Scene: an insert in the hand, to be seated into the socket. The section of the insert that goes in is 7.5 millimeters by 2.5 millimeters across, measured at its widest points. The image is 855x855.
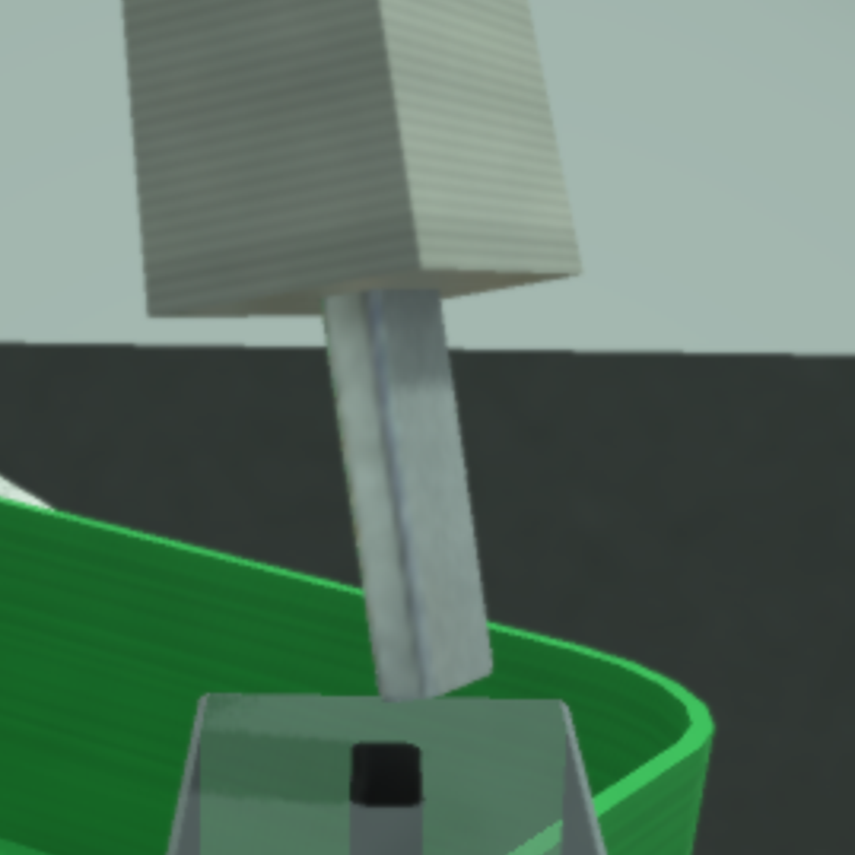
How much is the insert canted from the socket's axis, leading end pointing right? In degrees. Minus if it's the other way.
10
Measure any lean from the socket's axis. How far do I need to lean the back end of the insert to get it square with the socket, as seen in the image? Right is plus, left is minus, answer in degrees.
10°
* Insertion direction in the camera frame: [-0.02, 0.93, 0.36]
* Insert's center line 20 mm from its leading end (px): [361, 162]
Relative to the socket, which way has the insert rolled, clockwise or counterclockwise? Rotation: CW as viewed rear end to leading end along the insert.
Clockwise
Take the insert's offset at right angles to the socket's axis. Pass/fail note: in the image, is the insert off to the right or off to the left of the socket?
Off to the right
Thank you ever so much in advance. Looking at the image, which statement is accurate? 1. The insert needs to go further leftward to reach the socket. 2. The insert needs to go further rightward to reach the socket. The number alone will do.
1
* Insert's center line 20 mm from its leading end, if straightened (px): [455, 154]
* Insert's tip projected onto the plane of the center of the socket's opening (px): [435, 775]
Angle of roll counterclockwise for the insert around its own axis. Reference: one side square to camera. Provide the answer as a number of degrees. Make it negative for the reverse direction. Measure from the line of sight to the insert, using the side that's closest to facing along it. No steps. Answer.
-21
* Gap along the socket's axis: 3.6 mm
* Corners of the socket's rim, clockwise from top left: [351, 741], [419, 742], [424, 807], [350, 806]
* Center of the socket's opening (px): [386, 773]
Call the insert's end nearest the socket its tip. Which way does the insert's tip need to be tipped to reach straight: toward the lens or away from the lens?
Away from the lens, by 12°.
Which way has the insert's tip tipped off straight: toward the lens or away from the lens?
Toward the lens, by 12°.
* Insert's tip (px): [438, 687]
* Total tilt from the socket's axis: 15 degrees
